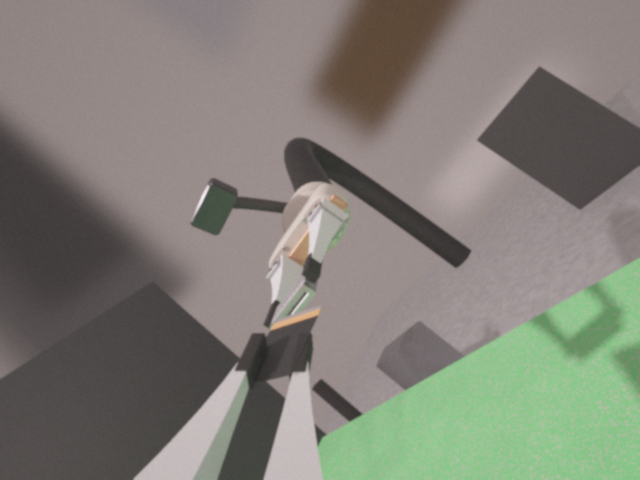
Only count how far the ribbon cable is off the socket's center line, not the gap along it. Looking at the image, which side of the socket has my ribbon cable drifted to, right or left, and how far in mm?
Right, 4.5 mm
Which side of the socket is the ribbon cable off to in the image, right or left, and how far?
Right, 4.5 mm
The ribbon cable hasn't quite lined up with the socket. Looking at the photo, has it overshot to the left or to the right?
It has overshot to the right.
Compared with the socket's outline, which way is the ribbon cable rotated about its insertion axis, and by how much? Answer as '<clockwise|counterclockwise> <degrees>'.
clockwise 27
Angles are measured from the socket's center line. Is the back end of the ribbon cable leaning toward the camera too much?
No
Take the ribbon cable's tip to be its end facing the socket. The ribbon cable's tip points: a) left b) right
b
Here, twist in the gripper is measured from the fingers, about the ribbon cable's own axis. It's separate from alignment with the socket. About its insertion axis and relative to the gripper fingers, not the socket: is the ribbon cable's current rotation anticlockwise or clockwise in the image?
anticlockwise
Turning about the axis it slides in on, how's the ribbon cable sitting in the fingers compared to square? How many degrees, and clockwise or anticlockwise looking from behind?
24 degrees anticlockwise
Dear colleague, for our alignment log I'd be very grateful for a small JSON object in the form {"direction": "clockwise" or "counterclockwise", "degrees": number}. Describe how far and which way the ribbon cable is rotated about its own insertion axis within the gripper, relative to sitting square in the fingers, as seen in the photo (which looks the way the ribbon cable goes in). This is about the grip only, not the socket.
{"direction": "counterclockwise", "degrees": 24}
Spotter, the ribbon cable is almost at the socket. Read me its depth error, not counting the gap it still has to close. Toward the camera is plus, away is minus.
+8.9 mm
